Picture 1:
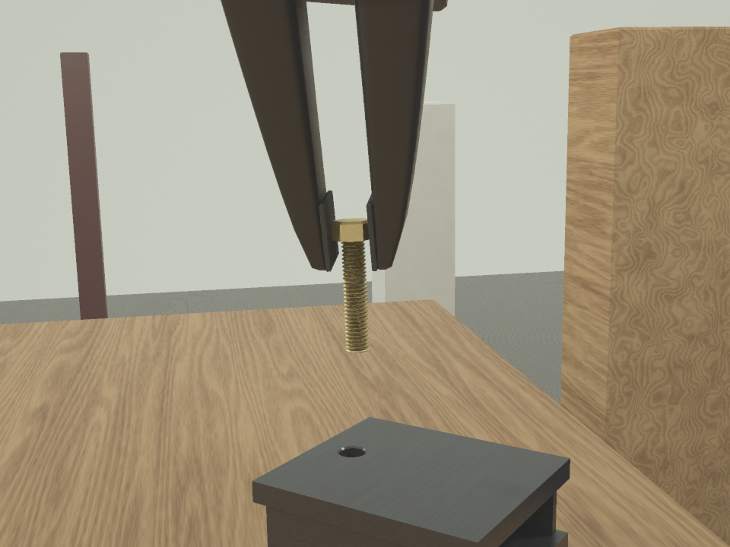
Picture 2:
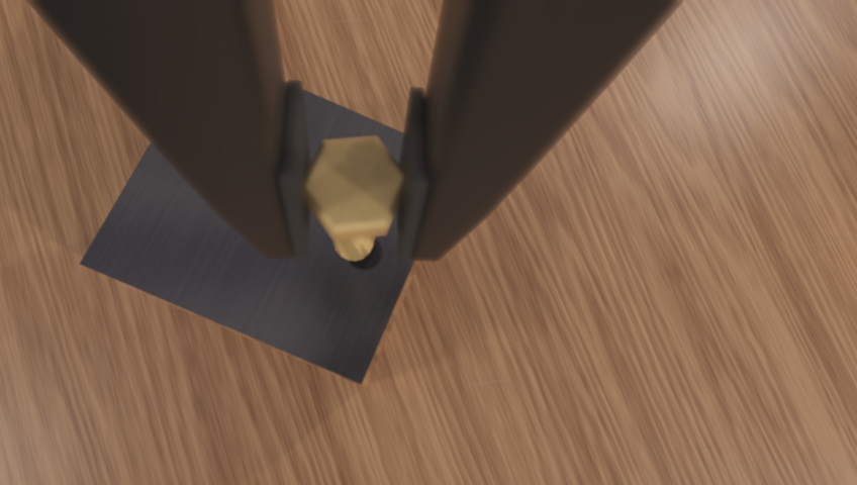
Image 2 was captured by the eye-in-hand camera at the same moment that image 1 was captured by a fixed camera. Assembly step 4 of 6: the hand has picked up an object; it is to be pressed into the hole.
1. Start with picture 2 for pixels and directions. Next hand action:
Shift the object 2 mm right and 4 mm up in the image. Then push it straight in.
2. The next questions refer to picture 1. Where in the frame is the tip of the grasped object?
(357, 350)
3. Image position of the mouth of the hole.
(352, 451)
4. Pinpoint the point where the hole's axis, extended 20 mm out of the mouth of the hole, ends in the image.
(351, 393)
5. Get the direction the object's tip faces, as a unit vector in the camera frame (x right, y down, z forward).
[0.04, 0.99, 0.16]
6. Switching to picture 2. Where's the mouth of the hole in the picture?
(363, 252)
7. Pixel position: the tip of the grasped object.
(353, 241)
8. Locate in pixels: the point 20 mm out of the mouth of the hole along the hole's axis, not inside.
(363, 235)
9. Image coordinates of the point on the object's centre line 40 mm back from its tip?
(355, 188)
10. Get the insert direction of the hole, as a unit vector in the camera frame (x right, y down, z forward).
[-0.10, 0.21, 0.97]
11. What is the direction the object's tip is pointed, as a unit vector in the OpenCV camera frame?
[-0.13, 0.18, 0.97]
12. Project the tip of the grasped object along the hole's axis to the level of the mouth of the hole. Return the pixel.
(357, 268)
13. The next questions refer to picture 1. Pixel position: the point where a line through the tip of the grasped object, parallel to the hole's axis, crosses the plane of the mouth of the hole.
(359, 446)
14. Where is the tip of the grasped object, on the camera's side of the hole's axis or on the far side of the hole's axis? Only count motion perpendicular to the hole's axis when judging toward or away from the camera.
far side
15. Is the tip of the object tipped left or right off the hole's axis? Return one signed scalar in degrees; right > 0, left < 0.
1
